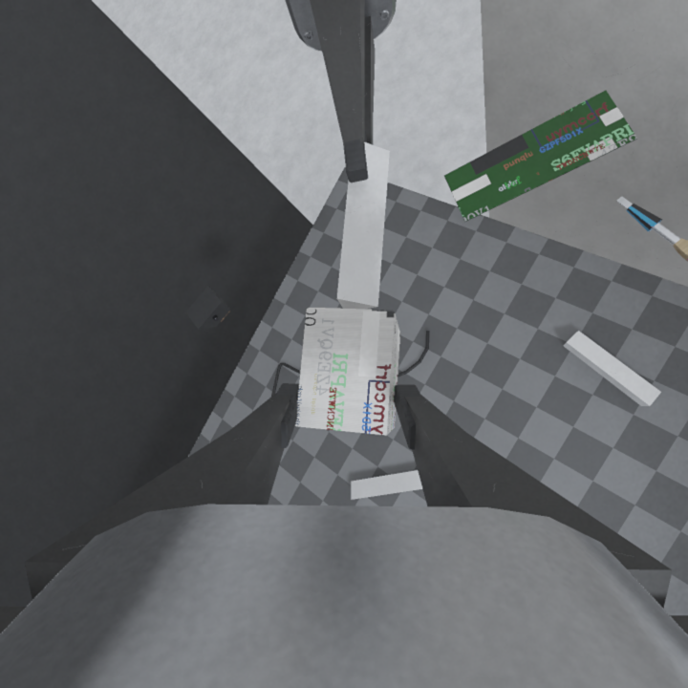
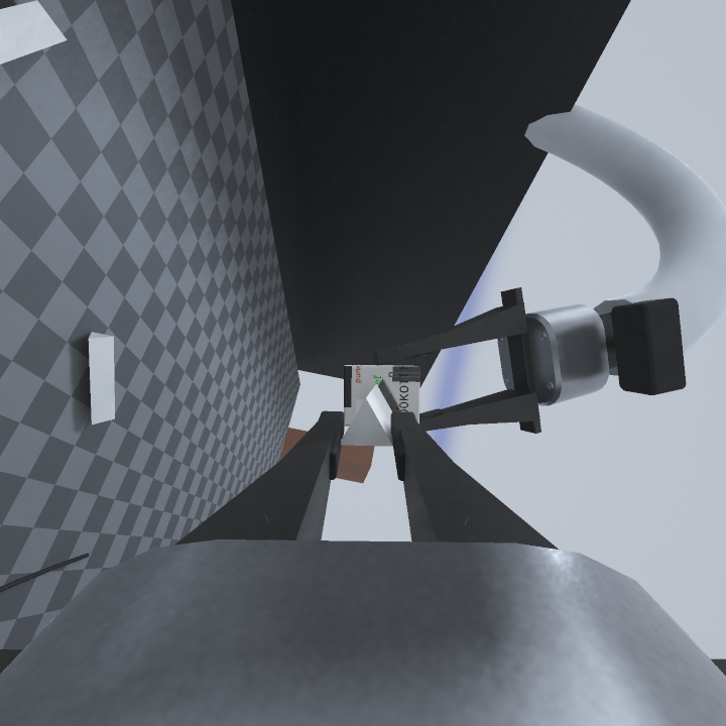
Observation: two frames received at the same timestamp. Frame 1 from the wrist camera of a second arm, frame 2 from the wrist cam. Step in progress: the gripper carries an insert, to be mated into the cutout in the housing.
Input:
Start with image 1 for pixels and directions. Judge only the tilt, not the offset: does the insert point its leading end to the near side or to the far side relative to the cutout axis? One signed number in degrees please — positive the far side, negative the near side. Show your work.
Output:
Leading end at [353, 306]
50 mm back along its center line: [362, 203]
If it were straight, that would be at [361, 199]
The difference has a component of 3.7 px to the far side
At about 1.13 px/mm, that's 3.7 / 1.13 = 3.3 mm
Its rear end leans asin(3.3 / 50) = 4° that way, so its leading end points to the near side
So: -4
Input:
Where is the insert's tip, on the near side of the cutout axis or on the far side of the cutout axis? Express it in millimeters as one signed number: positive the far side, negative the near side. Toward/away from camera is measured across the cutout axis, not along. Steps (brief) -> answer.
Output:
Leading end at [353, 306], cutout at [351, 319]
Gap along the axis ≈ 7.0 mm
Pushed straight in, it lands at [352, 321]
Its miss has a component of 1.6 px to the far side
Scale that way ≈ 0.47 px/mm
Offset = 1.6 / 0.47 = 3.4 mm
So: 3.4
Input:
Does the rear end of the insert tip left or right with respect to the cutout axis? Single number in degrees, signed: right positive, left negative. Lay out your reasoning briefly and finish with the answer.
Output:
Leading end at [353, 306]
50 mm back along its center line: [362, 203]
If it were straight, that would be at [361, 199]
The difference has a component of 1.1 px right
At about 2.17 px/mm, that's 1.1 / 2.17 = 0.5 mm
Its rear end leans asin(0.5 / 50) = 1° that way, so its leading end points left
So: 1
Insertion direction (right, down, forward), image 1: [-0.08, 0.99, -0.13]
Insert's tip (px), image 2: [376, 403]
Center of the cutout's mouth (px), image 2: [382, 402]
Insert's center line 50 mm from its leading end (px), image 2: [370, 417]
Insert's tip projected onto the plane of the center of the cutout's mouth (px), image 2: [375, 402]
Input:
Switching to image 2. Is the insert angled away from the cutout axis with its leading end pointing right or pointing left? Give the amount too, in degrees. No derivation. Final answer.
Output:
Right, 4°
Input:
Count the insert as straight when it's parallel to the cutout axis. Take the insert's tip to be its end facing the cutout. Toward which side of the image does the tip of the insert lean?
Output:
Right
